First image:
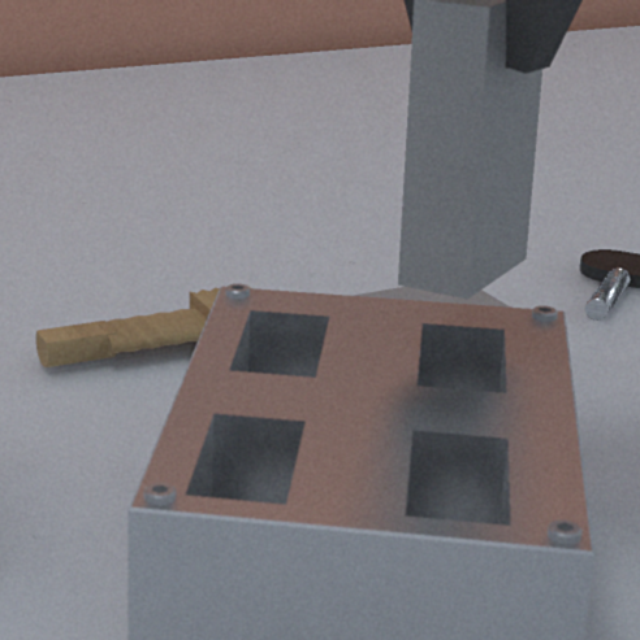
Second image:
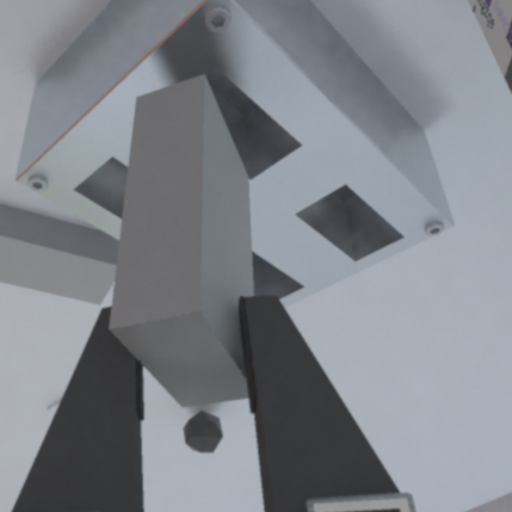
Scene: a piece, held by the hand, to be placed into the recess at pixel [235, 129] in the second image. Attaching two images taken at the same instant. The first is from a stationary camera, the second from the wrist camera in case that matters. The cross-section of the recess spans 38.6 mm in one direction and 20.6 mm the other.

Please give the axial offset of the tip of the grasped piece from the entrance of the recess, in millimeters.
16.0

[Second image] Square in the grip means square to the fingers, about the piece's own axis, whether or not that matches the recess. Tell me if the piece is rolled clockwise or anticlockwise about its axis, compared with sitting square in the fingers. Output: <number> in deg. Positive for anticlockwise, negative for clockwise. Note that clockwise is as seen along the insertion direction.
19

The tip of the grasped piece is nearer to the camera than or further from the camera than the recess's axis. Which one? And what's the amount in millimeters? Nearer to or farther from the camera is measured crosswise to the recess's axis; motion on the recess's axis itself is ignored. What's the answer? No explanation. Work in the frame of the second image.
11.1 mm nearer

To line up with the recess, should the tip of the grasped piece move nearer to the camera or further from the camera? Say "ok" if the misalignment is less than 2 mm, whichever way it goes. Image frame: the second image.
further

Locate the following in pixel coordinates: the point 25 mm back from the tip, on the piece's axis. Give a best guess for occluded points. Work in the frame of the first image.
(470, 174)

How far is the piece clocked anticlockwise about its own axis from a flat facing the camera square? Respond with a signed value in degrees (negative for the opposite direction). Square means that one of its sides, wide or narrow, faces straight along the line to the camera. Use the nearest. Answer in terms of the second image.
22

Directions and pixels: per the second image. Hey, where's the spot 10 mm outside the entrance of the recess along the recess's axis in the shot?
(237, 152)

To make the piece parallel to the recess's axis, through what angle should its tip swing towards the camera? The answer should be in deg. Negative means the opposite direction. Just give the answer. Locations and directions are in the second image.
1

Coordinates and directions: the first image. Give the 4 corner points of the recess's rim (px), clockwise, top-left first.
(422, 323), (504, 329), (506, 393), (416, 385)

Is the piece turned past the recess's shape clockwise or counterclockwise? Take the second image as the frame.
clockwise

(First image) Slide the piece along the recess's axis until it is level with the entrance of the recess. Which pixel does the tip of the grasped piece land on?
(458, 331)

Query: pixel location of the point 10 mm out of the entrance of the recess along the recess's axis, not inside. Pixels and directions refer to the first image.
(465, 318)

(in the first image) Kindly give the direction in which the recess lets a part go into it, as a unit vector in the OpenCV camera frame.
[-0.01, 0.92, 0.39]

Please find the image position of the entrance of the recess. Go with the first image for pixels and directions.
(462, 356)

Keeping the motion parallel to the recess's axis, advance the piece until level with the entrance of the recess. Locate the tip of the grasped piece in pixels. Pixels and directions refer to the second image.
(195, 101)

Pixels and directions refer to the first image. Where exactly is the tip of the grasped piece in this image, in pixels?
(463, 271)

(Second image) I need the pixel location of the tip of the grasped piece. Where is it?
(196, 139)

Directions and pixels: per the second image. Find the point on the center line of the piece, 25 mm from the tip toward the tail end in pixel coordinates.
(194, 208)
